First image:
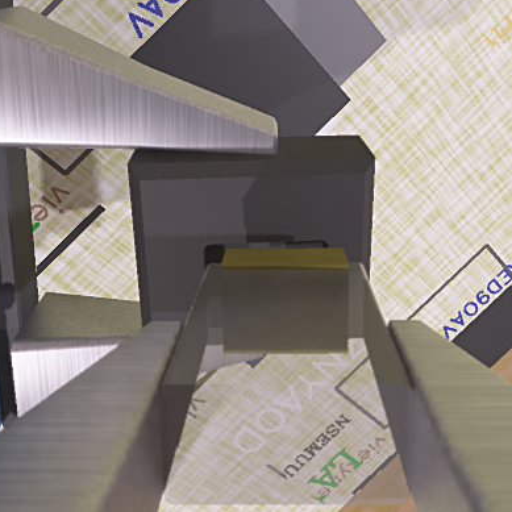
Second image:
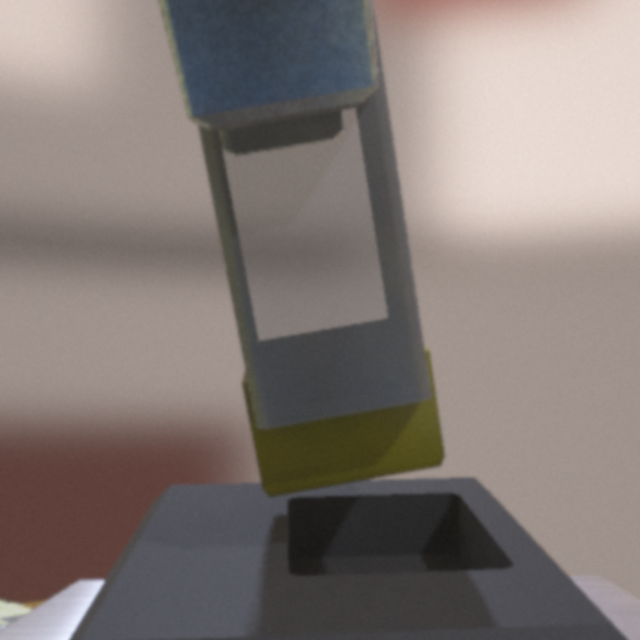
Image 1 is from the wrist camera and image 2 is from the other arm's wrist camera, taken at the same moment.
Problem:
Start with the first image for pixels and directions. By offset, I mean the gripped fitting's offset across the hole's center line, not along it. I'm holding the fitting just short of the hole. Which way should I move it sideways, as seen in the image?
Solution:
Left.
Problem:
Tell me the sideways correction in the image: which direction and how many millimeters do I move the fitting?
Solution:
Left, 3.0 mm
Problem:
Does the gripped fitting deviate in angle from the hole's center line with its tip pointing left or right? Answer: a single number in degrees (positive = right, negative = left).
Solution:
4
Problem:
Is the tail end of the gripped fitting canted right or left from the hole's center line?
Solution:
left
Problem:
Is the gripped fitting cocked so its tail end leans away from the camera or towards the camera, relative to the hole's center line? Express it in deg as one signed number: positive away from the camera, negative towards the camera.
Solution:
-10
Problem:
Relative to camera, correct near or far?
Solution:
Far
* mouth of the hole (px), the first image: (266, 285)
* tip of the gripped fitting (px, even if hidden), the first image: (285, 287)
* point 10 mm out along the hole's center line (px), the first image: (270, 317)
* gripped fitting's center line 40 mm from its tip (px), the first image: (286, 438)
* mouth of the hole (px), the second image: (385, 527)
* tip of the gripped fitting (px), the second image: (346, 448)
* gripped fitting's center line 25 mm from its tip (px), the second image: (295, 152)
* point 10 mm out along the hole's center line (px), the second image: (385, 410)
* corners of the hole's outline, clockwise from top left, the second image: (287, 497), (457, 492), (517, 568), (286, 576)
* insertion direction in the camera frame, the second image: [0.01, 0.99, 0.11]
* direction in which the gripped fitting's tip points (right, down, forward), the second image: [0.16, 0.97, 0.20]
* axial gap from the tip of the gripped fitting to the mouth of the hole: 6.3 mm
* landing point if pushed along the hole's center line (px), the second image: (347, 519)
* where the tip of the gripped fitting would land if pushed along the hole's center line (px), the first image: (281, 269)
